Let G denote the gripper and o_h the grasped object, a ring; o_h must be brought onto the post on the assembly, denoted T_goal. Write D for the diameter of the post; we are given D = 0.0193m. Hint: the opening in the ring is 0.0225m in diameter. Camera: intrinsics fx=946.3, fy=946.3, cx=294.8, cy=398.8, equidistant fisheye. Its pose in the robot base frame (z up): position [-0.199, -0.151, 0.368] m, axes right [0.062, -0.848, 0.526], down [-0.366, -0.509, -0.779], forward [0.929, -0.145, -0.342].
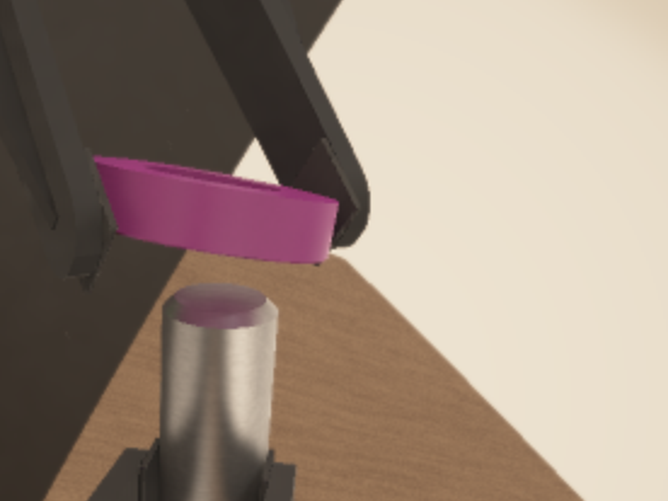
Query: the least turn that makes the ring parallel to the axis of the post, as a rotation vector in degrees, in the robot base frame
[-6, -8, 4]
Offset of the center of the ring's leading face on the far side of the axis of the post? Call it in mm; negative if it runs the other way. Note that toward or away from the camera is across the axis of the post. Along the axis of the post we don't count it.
0.4
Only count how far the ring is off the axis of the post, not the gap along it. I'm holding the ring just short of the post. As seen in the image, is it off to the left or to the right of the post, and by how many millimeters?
To the left, 3.6 mm
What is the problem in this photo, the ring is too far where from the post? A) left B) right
A
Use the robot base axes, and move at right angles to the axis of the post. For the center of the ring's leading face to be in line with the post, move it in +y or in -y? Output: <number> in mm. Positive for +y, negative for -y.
-3.2
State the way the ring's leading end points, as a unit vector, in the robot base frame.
[-0.11, -0.36, -0.93]
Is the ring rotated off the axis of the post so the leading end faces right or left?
Left
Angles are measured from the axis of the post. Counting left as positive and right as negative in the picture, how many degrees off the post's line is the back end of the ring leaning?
-7.4°
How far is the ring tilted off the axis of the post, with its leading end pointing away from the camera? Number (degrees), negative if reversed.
-8.5
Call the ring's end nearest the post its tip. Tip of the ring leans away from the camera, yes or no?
No
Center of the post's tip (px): (220, 296)
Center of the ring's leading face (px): (201, 235)
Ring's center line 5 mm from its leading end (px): (207, 205)
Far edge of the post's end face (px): (220, 282)
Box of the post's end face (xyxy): [174, 282, 266, 312]
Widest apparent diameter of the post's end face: 92 px
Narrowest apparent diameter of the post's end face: 30 px
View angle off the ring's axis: 83.4°
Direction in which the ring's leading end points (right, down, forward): [-0.19, 0.95, 0.26]
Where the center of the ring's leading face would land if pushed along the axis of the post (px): (199, 295)
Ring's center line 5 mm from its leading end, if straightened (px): (203, 205)
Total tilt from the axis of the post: 11.2°
